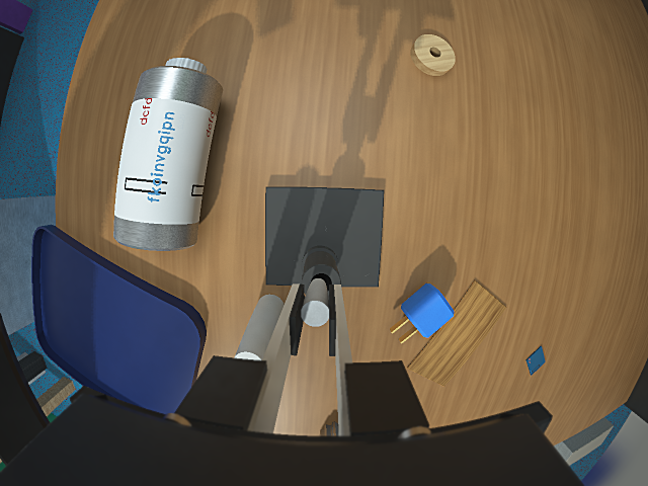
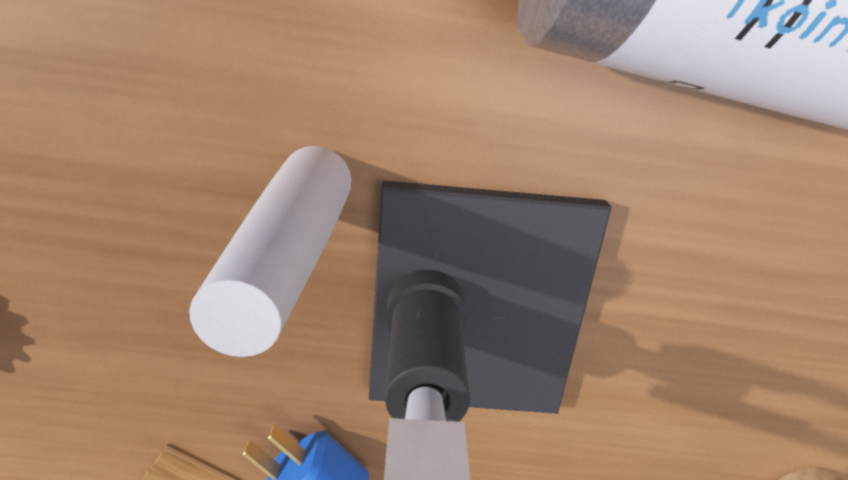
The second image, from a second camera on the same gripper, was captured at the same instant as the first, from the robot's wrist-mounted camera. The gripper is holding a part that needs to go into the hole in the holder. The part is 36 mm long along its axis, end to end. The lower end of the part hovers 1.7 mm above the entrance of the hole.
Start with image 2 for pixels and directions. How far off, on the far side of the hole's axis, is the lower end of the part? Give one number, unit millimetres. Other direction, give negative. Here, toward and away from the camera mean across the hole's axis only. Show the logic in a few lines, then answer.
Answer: Image 2: tip at (425, 401), hole at (427, 401)
Image 1: tip at (318, 285), hole at (321, 283)
Let g be the gap along the axis, d the offset away from image 2's camera, and s the offset to the right in image 2
s ≈ -0.6 mm
In image 2 it looks -0.1 mm out along the axis: 0.67 g + 0.75 d = -0.1
In image 1 it looks -1.7 mm across the axis (right is positive): 1.0 d - 0.01 s = -1.7
Solving: g = 1.8 mm, d = -1.7 mm
Final answer: -1.7
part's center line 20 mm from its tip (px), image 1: (316, 299)
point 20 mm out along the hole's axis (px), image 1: (322, 296)
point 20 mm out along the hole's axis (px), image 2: (428, 466)
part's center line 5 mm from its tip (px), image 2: (425, 415)
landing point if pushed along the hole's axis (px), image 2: (425, 396)
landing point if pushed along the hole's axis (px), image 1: (318, 284)

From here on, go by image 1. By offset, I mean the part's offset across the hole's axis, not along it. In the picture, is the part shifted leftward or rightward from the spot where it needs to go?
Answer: It's shifted leftward.
